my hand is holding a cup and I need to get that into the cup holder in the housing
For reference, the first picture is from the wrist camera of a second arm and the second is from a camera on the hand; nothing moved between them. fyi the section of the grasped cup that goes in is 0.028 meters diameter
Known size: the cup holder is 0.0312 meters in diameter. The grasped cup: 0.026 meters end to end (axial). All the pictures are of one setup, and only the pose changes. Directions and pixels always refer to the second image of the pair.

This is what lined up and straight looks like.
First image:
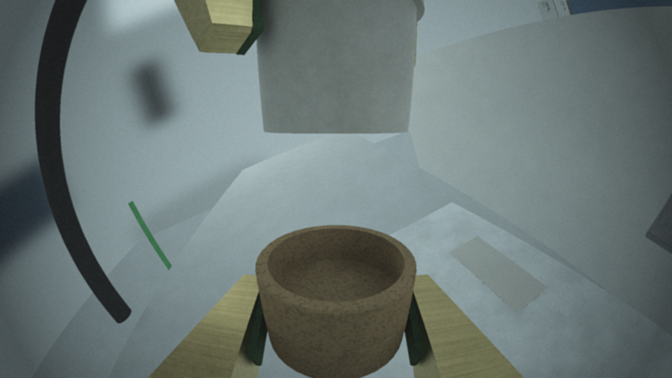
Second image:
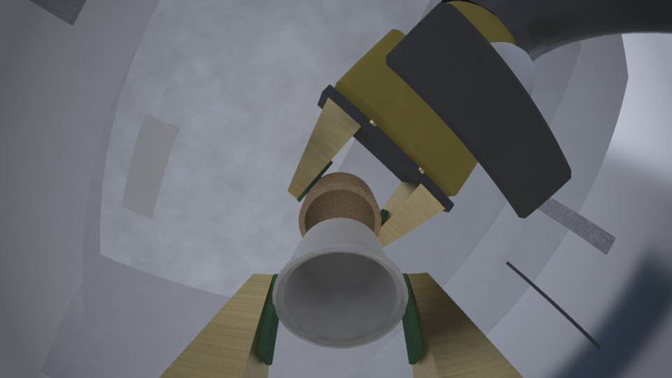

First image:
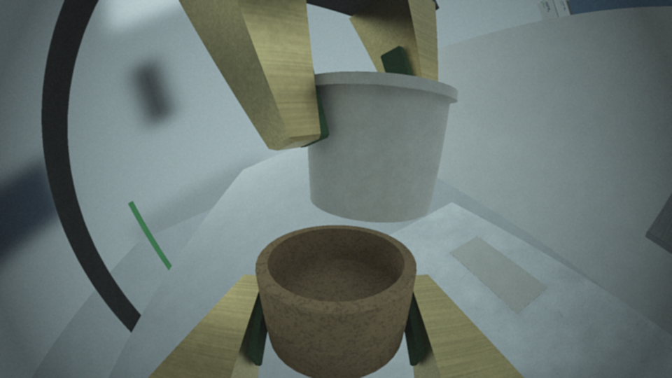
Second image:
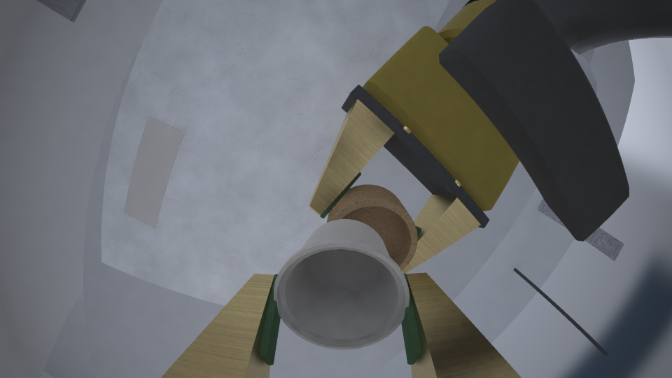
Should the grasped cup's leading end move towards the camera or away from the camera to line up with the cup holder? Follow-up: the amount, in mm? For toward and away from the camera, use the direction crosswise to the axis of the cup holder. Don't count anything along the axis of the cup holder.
away, 2 mm
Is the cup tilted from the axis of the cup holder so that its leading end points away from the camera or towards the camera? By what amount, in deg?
away, 2°
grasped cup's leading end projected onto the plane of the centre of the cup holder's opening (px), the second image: x=345, y=242

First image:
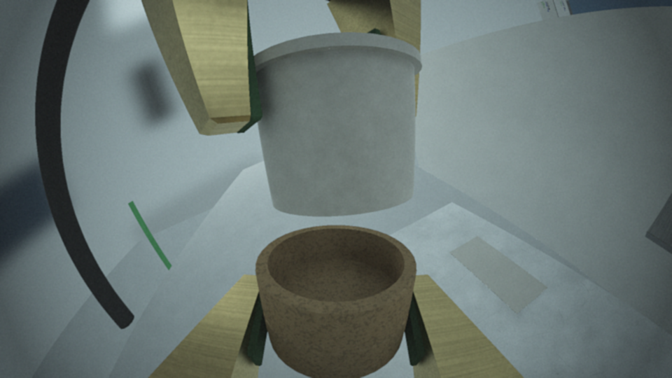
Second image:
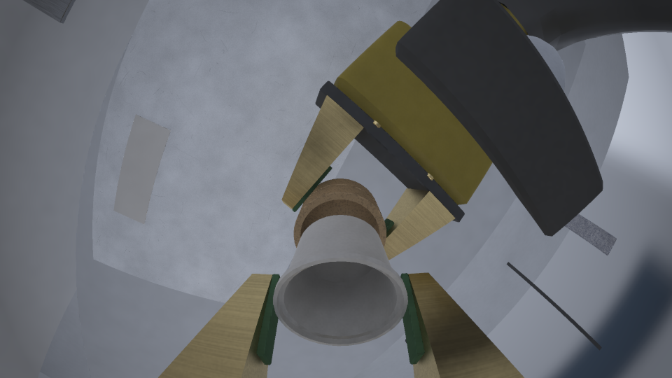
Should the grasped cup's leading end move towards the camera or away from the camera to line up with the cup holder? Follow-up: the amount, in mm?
away, 2 mm
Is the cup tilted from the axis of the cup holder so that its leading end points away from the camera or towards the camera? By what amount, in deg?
towards, 7°
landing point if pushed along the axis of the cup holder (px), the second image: x=340, y=232

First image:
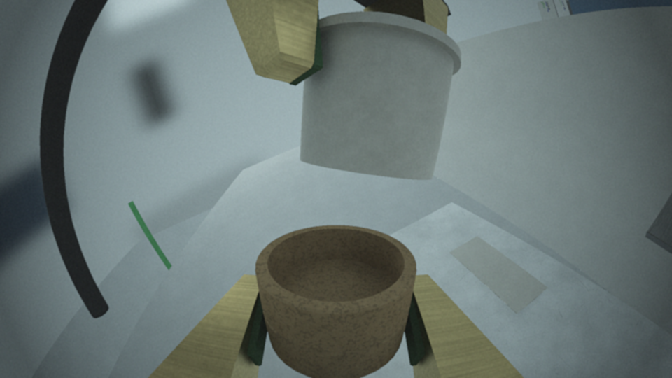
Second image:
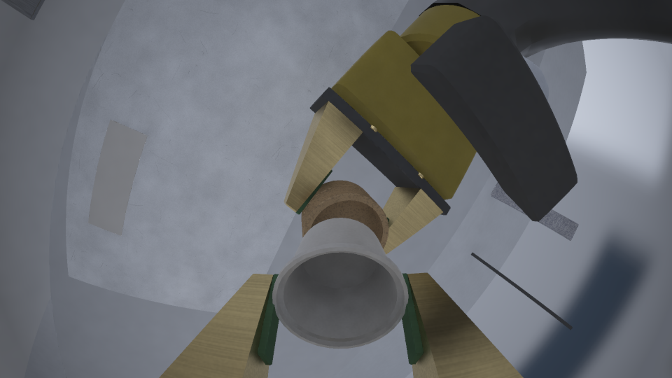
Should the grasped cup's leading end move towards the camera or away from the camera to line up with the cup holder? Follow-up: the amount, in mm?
away, 4 mm
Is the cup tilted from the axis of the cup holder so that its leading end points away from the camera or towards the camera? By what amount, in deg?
away, 3°
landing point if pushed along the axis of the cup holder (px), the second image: x=331, y=231
